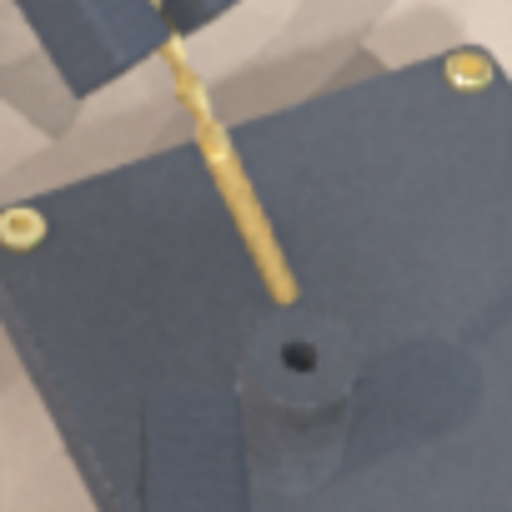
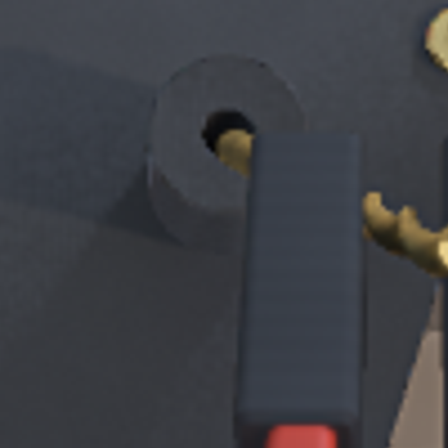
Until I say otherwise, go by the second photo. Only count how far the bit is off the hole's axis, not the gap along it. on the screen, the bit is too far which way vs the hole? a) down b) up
a
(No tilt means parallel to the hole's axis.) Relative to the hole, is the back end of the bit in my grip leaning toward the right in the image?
Yes
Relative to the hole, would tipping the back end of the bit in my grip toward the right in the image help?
No
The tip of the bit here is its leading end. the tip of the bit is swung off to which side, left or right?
left
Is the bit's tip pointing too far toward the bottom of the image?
No
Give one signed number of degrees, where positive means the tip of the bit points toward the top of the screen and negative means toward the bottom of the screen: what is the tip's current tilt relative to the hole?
17.7
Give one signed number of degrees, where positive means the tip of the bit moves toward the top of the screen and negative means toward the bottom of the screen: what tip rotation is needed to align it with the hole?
-17.7
